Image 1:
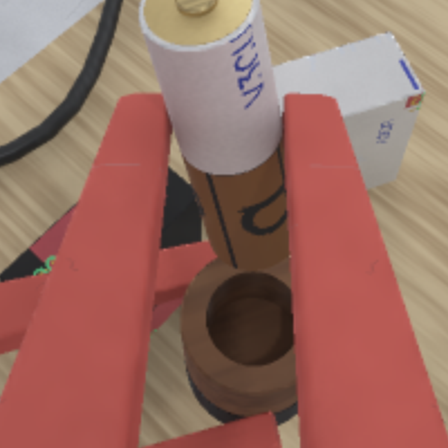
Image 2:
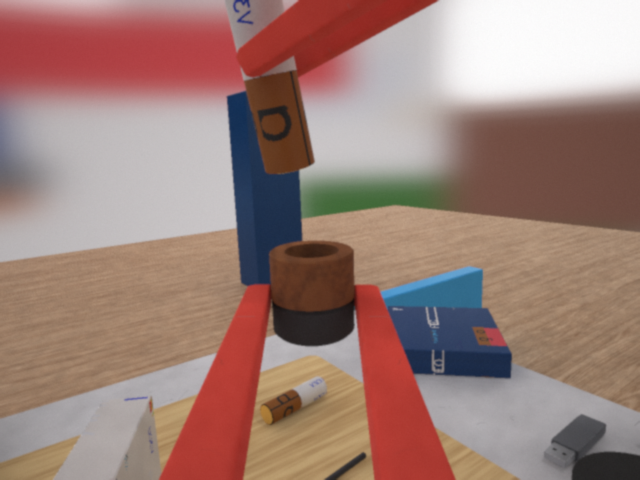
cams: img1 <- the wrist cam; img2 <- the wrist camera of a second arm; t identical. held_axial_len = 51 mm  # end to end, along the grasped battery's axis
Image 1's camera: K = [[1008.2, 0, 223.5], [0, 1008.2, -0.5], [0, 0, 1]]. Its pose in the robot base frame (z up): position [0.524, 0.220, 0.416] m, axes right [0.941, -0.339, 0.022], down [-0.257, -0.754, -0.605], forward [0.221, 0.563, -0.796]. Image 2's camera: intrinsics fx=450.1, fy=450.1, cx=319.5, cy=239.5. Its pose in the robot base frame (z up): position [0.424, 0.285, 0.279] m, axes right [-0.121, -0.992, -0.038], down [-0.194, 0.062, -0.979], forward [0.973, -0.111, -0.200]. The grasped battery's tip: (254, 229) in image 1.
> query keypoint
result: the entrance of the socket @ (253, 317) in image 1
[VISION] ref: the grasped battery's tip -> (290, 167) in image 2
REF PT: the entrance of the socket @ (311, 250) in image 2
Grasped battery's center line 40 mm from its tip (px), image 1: (211, 58)
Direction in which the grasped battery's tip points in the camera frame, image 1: [0.16, 0.69, 0.71]
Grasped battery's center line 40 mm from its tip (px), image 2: (256, 14)
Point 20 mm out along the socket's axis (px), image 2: (309, 182)
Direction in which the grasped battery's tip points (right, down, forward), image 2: [0.19, 0.92, 0.34]
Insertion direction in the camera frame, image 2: [0.03, 0.97, 0.24]
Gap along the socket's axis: 24.1 mm
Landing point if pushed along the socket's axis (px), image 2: (294, 249)
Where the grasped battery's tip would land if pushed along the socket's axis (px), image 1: (253, 286)

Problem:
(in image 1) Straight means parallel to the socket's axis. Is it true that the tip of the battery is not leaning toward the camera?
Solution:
No

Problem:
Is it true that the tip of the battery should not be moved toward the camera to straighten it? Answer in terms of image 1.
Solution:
Yes

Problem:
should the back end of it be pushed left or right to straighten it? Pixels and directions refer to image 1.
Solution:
right

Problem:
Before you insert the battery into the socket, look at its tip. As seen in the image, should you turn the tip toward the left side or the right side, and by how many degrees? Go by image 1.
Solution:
The left side, 8 degrees

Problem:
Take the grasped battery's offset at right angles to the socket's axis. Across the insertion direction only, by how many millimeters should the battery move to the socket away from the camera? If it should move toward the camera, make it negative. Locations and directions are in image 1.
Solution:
-5.3 mm

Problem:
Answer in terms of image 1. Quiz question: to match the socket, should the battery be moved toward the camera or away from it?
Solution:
Toward it
